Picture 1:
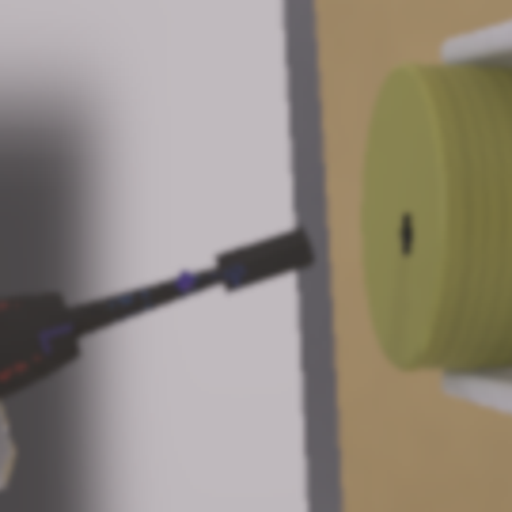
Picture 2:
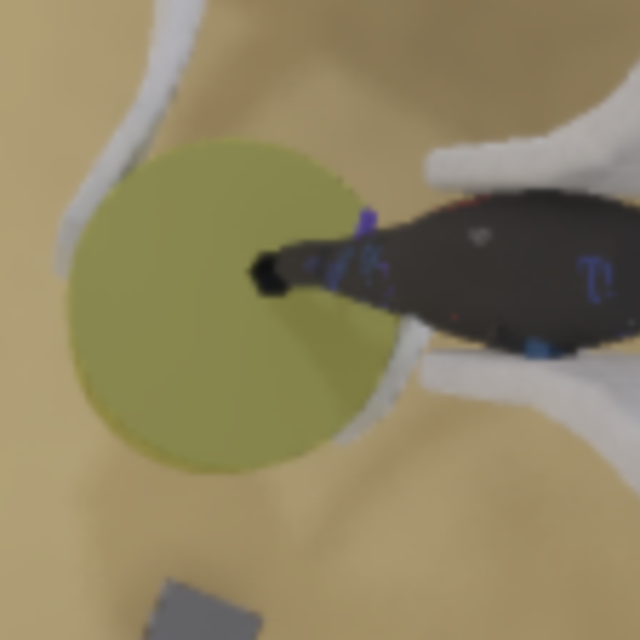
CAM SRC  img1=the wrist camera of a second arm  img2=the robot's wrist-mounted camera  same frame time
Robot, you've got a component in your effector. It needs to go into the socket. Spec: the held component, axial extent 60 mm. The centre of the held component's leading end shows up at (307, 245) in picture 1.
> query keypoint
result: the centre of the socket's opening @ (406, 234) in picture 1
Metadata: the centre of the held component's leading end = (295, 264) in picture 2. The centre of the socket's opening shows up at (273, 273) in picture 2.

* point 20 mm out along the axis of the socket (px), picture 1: (220, 234)
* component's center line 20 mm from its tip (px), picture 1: (125, 306)
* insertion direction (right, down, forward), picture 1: [0.99, 0.01, 0.13]
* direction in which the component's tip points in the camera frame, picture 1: [0.94, -0.30, 0.15]
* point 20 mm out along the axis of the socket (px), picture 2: (296, 243)
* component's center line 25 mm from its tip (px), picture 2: (412, 267)
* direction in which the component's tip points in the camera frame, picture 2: [-0.28, 0.01, 0.96]
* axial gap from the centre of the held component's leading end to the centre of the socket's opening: 0.0108 m
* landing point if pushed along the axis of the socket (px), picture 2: (283, 278)
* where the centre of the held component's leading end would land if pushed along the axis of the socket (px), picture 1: (406, 245)
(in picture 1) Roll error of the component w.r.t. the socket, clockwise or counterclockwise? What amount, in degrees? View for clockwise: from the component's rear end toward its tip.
Can't tell exactly from this view: somewhere between 1° counterclockwise and 31° counterclockwise. I'd look again from closer, or from another side.
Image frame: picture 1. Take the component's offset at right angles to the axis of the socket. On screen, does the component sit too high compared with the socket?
No
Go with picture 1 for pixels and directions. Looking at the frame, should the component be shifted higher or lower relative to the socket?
Higher
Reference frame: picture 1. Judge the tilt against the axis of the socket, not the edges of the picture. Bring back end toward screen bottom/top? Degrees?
Toward screen top, 18°
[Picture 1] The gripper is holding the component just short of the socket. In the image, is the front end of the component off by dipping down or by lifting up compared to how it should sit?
up
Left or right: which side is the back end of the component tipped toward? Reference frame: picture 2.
Right
